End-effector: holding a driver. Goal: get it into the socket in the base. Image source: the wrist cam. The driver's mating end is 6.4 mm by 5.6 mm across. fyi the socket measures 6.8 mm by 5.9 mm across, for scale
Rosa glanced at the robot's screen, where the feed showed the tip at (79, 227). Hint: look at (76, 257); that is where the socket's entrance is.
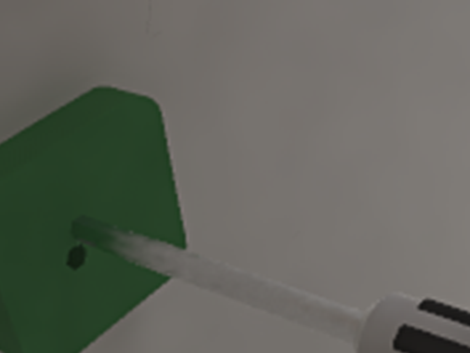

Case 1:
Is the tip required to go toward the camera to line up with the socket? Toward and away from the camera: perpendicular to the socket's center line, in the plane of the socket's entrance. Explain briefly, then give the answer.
Tip at (79, 227), socket at (76, 257)
Gap along the axis ≈ 0.3 mm
Pushed straight in, it lands at (78, 227)
Its miss has a component of 10.1 px toward the camera
Scale that way ≈ 2.95 px/mm
Offset = 10.1 / 2.95 = 3.4 mm
Final answer: No
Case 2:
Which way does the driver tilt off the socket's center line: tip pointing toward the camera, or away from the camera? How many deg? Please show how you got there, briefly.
If it were straight, the driver would be seen about 44° from end-on
It's seen about 42° from end-on
Its rear end leans 44 - 42 = 2° toward the camera, so its tip points away from the camera
Final answer: Away, 2°
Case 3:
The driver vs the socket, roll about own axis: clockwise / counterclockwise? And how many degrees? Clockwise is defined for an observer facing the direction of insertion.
Unclear from this view: probably between 24° clockwise and 10° counterclockwise. A closer look or another angle would help.
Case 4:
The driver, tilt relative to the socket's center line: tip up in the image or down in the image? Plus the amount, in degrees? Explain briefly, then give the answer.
Tip at (79, 227)
50 mm back along its center line: (233, 283)
If it were straight, that would be at (234, 291)
The difference has a component of 7.1 px up in the image
At about 4.9 px/mm, that's 7.1 / 4.9 = 1.4 mm
Its rear end leans asin(1.4 / 50) = 2° that way, so its tip points down in the image
Final answer: Down, 2°
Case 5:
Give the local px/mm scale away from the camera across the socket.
2.9
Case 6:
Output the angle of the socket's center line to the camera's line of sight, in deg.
44°
